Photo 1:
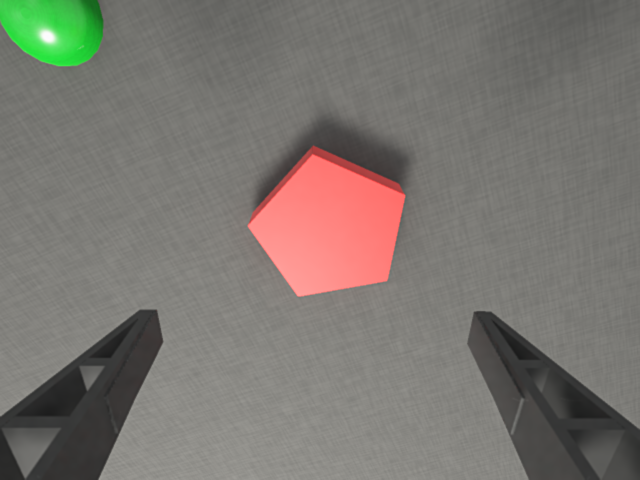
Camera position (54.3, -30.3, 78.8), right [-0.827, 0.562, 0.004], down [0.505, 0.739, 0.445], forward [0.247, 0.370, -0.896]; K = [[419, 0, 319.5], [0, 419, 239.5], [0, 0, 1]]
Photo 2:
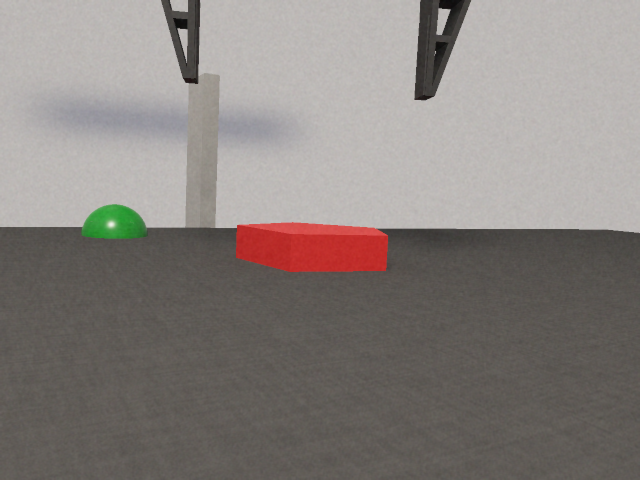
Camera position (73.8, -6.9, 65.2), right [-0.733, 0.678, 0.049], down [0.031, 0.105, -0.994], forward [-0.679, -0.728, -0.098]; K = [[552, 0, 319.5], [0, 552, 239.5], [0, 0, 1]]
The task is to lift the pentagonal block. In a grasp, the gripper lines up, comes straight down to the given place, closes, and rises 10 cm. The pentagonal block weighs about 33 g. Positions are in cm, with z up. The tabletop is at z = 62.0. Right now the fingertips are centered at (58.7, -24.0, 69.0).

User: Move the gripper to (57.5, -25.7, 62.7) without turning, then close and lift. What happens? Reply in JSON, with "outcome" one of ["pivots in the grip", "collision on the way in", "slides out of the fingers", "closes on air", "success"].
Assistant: {"outcome": "success"}
